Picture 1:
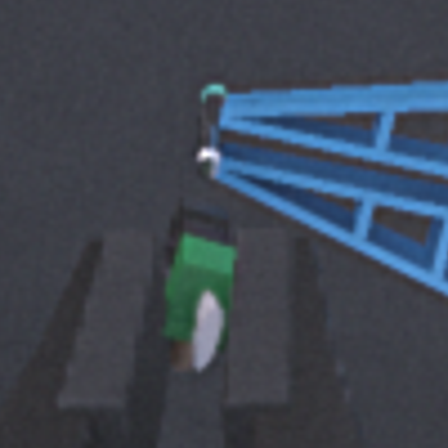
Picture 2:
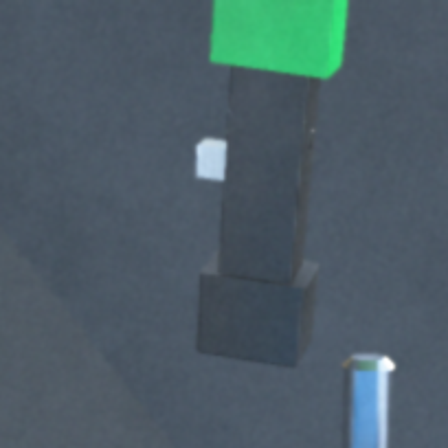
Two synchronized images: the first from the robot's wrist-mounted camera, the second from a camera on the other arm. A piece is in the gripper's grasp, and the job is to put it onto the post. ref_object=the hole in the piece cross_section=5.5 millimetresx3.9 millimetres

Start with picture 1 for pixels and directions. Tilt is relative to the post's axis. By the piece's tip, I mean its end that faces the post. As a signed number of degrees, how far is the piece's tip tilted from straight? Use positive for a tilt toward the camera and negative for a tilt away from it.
-5°
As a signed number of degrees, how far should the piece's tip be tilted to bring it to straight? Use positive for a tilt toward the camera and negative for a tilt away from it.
+5°
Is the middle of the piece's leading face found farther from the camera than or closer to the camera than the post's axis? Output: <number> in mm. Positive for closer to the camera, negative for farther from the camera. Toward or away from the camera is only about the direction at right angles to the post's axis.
-11.4
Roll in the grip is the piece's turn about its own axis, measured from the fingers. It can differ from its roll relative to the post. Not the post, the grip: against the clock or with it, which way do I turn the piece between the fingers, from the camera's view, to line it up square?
against
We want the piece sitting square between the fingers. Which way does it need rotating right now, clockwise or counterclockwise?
It needs rotating counterclockwise, by 19°.
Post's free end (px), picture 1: (207, 165)
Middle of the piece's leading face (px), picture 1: (195, 231)
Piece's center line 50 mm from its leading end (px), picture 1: (206, 324)
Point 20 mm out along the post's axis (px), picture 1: (204, 199)
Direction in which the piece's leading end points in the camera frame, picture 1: [-0.09, -0.19, 0.98]
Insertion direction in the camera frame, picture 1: [-0.02, -0.26, 0.96]
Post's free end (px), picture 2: (368, 357)
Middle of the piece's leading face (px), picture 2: (255, 346)
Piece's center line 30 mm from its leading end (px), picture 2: (280, 33)
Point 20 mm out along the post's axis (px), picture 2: (375, 154)
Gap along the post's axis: 0.7 mm
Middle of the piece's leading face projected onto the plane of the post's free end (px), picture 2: (255, 353)
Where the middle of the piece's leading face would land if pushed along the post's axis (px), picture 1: (195, 230)
